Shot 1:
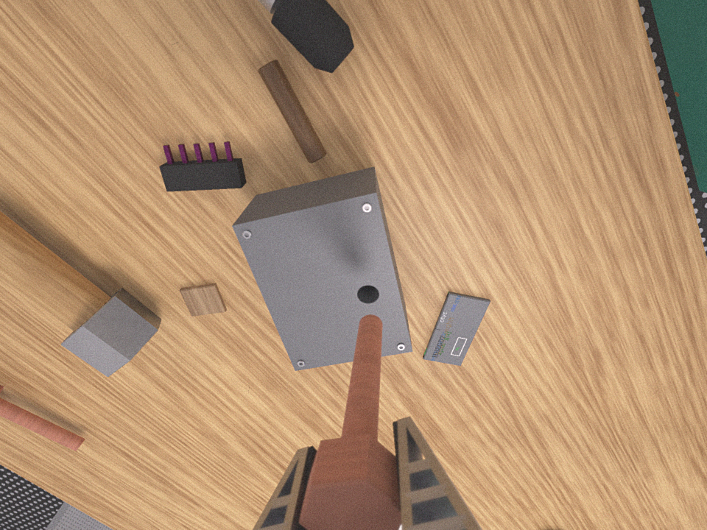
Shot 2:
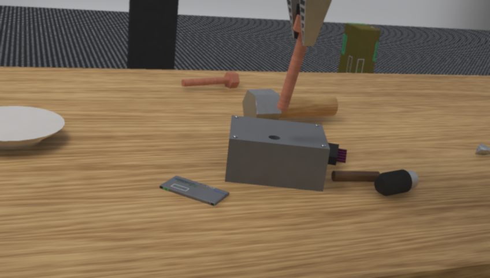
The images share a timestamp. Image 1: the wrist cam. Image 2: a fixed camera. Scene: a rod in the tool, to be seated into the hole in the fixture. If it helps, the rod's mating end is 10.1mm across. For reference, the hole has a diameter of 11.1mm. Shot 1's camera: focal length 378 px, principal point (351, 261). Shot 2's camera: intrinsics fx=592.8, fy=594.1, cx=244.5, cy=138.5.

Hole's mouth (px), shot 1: (368, 294)
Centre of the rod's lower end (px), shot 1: (370, 324)
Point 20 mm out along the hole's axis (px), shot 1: (368, 319)
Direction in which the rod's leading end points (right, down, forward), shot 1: [0.10, -0.35, 0.93]
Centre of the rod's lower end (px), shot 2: (281, 109)
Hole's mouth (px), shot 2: (274, 137)
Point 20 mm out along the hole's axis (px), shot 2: (277, 117)
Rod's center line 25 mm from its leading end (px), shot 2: (289, 83)
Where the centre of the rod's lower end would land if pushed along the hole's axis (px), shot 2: (278, 138)
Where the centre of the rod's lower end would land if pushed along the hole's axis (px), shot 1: (370, 288)

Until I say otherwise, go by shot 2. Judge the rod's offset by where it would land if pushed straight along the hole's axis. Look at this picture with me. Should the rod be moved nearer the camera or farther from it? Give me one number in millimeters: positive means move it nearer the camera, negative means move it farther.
-1.5 mm

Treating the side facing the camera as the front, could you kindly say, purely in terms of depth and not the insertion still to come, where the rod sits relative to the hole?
In front of it

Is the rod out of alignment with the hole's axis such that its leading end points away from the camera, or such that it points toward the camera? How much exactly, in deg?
2.3 deg toward

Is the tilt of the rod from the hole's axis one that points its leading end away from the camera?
No

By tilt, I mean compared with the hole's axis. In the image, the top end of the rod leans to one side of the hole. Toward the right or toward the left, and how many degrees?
Toward the right, 9.0°

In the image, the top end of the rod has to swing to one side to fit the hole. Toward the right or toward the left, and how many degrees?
Toward the left, 9.0°

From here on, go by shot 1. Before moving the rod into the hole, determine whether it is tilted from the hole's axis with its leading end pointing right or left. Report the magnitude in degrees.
3.4 deg right
